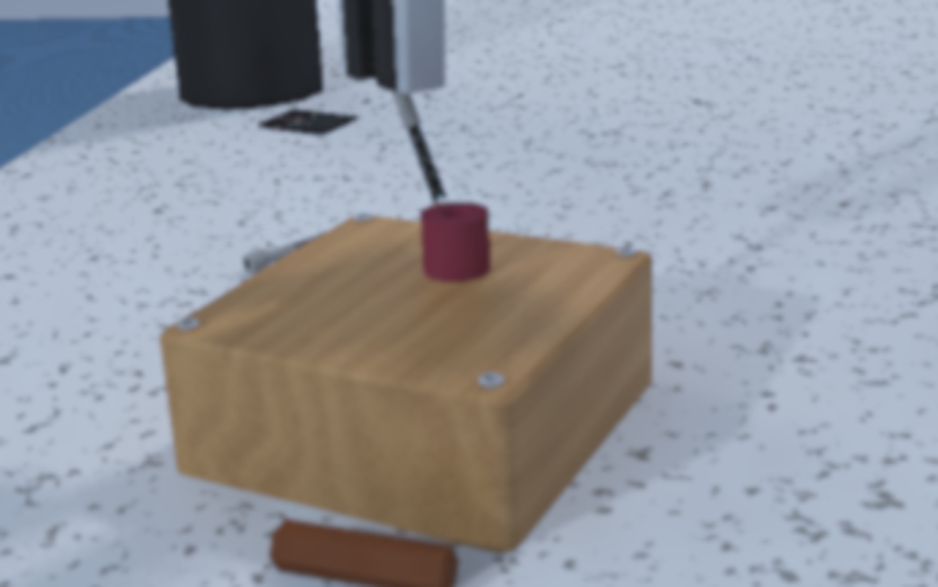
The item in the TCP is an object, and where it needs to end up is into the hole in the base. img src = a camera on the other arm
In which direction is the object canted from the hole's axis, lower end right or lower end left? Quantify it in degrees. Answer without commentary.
right, 17°
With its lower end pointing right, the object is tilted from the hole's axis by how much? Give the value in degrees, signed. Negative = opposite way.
17
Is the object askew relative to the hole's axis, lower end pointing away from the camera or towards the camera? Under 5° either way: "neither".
towards
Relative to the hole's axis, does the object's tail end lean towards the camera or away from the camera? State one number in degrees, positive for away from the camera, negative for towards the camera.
13
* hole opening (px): (454, 212)
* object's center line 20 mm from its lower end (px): (407, 111)
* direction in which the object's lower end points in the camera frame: [0.34, 0.93, 0.12]
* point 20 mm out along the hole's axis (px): (450, 122)
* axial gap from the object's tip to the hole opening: 2.2 mm
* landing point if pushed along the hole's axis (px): (440, 208)
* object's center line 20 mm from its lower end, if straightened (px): (435, 109)
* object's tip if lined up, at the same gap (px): (454, 202)
